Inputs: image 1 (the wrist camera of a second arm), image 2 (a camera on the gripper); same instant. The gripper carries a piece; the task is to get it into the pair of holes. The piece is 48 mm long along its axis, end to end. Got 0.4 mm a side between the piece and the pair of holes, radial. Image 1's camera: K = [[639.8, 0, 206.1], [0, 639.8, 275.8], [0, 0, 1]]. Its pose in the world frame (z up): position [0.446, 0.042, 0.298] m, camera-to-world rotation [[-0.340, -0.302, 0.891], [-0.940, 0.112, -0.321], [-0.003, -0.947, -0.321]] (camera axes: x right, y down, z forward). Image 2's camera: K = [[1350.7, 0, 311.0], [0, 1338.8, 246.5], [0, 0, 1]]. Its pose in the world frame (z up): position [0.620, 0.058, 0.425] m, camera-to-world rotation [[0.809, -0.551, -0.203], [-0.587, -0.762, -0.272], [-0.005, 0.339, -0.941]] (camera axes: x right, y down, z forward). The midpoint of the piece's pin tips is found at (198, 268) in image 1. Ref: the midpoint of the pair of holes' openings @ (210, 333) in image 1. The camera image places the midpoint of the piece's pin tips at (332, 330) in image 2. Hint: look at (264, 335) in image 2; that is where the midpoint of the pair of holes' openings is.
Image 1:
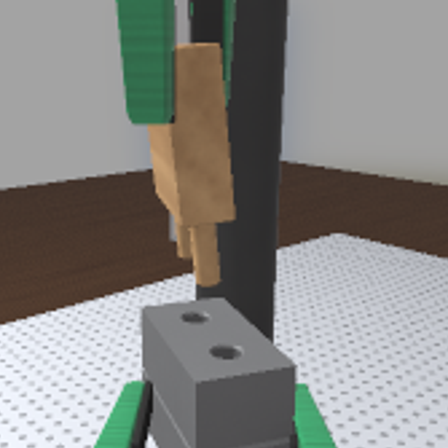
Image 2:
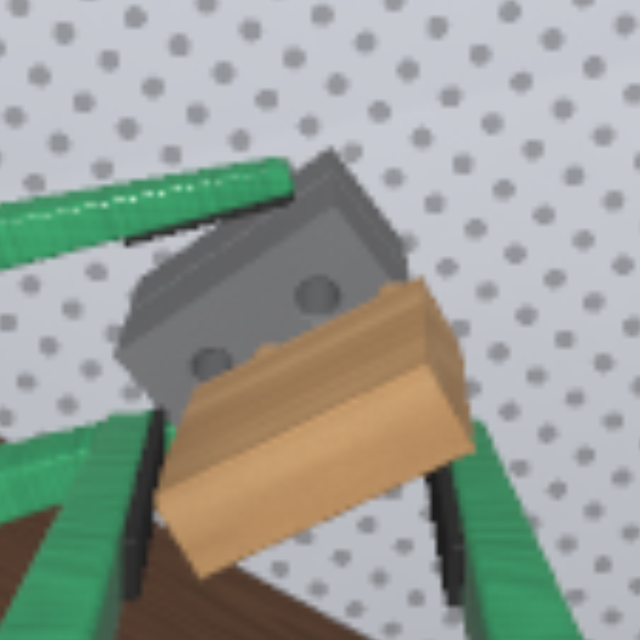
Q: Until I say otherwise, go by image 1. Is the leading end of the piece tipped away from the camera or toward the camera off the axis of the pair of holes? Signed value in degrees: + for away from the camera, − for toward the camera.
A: 2

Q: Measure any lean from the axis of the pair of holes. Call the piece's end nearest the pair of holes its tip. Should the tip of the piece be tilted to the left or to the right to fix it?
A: The tip should be tilted to the left.

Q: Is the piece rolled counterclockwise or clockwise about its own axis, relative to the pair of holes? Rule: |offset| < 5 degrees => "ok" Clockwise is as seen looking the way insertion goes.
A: Clockwise

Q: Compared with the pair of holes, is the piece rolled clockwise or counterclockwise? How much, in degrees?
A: 7 degrees clockwise

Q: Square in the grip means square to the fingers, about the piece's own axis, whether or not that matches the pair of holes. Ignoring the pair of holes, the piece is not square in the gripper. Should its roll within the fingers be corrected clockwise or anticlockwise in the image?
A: Clockwise

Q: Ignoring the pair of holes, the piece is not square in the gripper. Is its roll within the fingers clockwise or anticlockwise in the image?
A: Anticlockwise

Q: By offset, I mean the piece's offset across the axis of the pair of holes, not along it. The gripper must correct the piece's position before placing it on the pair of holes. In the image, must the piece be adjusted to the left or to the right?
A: To the right

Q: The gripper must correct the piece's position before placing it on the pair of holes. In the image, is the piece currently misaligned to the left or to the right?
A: To the left

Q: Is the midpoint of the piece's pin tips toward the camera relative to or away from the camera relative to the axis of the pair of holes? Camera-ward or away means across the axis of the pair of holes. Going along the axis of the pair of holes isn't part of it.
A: Away

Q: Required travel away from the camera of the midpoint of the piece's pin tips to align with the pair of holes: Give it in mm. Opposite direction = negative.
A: -11.0
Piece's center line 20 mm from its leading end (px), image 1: (189, 182)
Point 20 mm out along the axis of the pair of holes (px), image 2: (259, 395)
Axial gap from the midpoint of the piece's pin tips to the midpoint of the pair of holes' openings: 11.1 mm
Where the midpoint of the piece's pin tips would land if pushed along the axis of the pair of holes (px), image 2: (331, 300)
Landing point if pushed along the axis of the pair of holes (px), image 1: (198, 314)
